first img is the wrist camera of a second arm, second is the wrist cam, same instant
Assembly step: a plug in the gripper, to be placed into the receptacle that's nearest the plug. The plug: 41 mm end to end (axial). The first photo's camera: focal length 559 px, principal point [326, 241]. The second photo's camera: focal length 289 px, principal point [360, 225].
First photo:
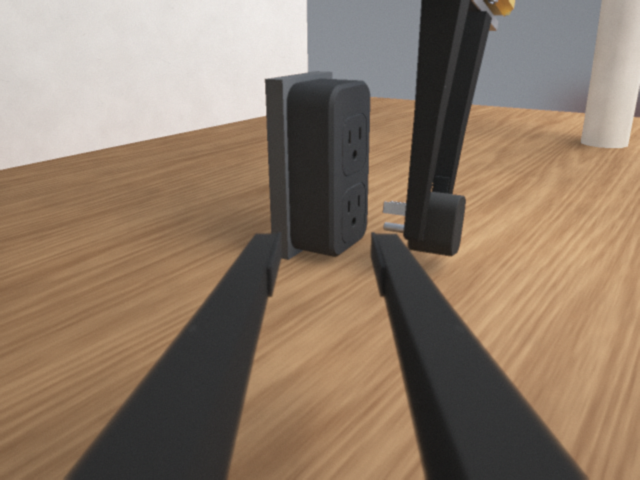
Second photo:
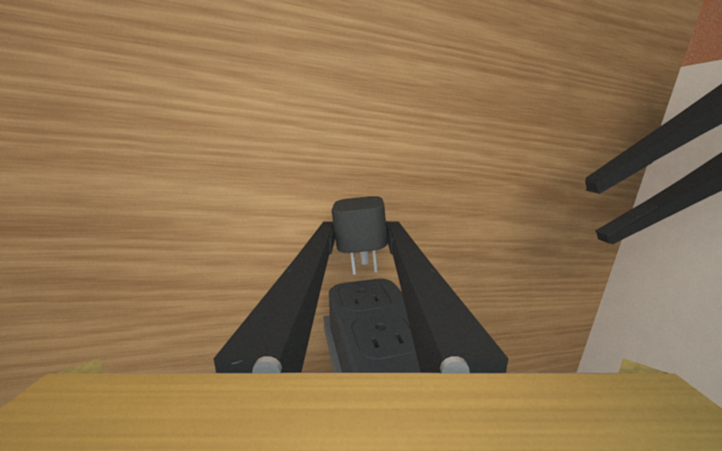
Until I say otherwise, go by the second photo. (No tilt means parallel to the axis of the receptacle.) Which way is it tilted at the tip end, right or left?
right
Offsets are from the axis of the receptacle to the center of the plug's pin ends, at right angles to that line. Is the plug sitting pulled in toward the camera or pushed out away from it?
Pulled in toward the camera, 1.3 mm.
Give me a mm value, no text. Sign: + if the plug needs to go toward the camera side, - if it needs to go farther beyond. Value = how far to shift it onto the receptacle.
-1.3
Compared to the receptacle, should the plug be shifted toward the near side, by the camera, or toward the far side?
Toward the far side, 1.3 mm.
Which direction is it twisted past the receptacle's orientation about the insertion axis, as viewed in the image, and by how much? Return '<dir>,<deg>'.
clockwise,15
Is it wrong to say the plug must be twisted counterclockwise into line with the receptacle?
No
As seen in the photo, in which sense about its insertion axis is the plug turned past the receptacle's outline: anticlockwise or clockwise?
clockwise
